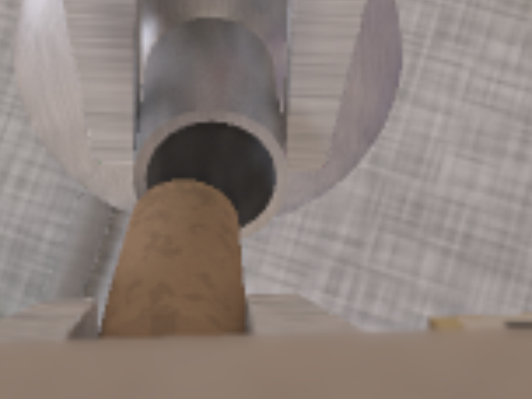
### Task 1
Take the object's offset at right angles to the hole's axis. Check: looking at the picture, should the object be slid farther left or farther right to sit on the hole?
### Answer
Farther right
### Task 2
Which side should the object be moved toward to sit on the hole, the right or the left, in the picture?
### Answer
right
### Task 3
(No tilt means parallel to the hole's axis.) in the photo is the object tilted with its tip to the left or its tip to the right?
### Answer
right
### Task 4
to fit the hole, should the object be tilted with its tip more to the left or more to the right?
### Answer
left
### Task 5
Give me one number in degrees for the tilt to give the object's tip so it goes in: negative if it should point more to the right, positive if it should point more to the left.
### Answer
+2°
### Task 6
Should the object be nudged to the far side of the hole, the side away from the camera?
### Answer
No
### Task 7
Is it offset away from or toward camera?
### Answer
Away
